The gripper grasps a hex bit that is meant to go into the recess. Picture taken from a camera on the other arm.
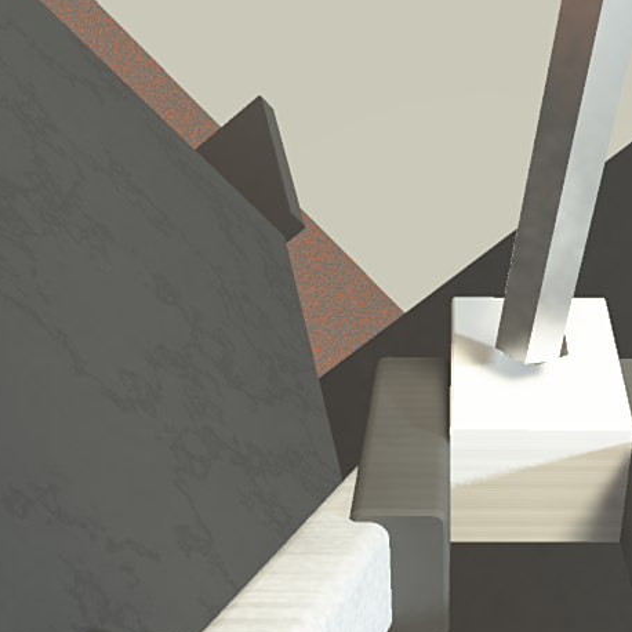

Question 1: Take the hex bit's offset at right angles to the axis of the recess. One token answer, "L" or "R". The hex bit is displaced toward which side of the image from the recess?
L

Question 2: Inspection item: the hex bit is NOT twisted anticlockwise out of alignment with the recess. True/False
True

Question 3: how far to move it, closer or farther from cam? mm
farther, 5.6 mm

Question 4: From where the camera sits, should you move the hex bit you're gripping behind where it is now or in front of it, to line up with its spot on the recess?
Behind

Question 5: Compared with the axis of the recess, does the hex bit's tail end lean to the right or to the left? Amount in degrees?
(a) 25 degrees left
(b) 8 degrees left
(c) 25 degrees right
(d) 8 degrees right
d

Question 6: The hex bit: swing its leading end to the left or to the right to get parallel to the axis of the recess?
Right
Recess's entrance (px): (534, 344)
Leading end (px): (526, 348)
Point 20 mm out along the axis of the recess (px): (543, 180)
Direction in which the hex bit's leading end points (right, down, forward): [-0.16, 0.79, 0.59]
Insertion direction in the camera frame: [-0.02, 0.80, 0.60]
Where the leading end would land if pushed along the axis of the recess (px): (525, 370)
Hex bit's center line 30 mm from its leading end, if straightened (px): (540, 71)
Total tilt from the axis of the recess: 8 degrees
